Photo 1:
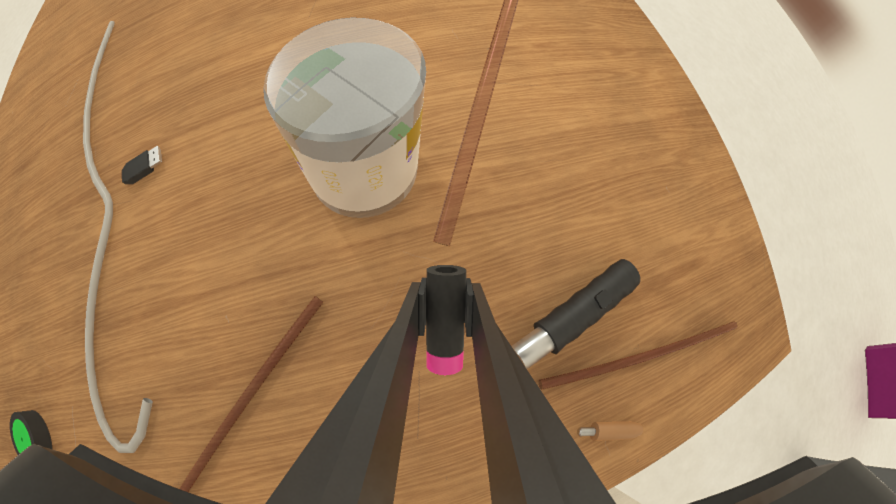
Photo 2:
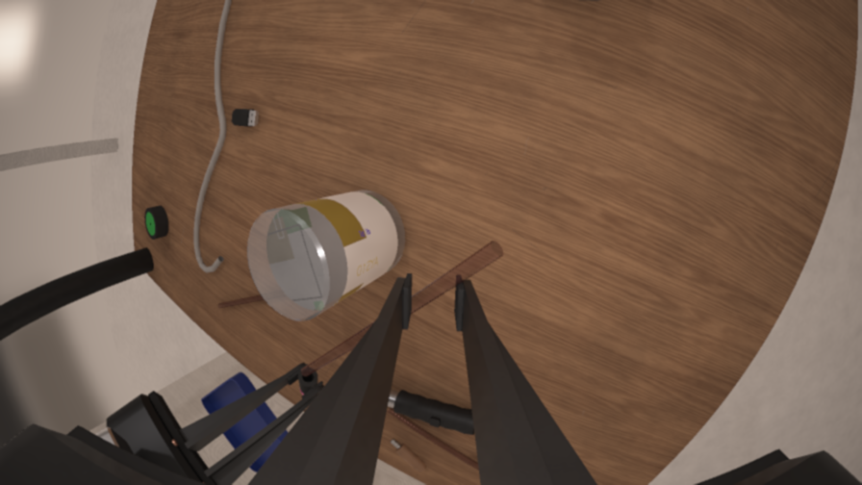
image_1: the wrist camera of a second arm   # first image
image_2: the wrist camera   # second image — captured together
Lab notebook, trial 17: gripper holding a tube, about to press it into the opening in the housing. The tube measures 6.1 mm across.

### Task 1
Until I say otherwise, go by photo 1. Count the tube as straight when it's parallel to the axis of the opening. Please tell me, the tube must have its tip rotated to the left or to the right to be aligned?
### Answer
To the right.
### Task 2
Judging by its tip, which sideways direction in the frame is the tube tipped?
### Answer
Left
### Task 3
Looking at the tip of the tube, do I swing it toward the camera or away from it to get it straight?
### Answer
Away
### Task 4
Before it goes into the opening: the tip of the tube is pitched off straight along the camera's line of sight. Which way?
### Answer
Toward the lens
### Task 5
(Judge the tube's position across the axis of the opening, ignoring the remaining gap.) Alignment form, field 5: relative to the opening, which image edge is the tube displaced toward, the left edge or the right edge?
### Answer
Left edge
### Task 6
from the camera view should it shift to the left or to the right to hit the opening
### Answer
to the right
